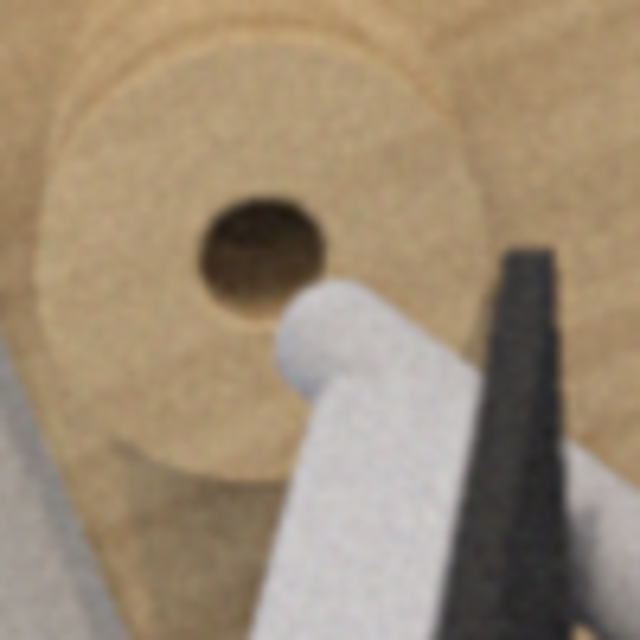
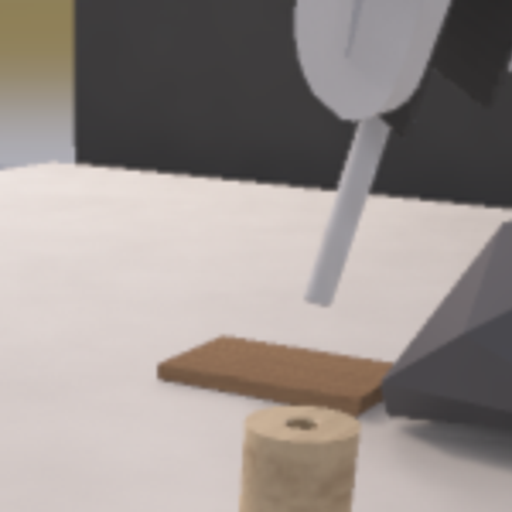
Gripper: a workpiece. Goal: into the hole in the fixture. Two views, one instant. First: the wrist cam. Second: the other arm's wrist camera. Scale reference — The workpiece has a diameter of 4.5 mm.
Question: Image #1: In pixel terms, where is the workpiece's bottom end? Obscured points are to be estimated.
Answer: (326, 336)
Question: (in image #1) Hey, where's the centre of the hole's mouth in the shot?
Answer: (263, 261)
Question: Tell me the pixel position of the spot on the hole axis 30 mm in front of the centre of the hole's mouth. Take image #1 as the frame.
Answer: (277, 475)
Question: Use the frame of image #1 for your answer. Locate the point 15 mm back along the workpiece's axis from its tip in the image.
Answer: (467, 447)
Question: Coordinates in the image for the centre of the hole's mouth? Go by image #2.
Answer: (302, 423)
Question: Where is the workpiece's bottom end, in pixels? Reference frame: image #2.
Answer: (316, 304)
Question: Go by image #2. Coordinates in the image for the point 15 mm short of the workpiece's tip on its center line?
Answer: (349, 203)
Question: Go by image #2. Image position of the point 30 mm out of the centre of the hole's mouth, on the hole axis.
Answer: (320, 225)
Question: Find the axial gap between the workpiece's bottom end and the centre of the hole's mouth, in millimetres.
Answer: 18
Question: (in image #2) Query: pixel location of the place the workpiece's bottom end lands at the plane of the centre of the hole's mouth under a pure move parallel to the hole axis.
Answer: (306, 418)
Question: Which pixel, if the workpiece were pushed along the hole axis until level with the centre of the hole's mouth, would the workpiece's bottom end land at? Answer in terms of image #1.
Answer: (313, 220)
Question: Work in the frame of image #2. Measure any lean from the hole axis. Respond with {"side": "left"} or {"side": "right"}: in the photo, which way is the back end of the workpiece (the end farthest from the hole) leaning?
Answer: {"side": "right"}
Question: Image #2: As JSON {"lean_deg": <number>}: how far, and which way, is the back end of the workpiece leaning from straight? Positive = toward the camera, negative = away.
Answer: {"lean_deg": -10.7}
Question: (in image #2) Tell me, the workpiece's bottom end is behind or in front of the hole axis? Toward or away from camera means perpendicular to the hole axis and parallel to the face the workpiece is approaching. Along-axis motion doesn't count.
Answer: behind
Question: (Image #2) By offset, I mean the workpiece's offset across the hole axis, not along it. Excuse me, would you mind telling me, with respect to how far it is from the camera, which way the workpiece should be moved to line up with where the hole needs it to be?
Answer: Nearer the camera
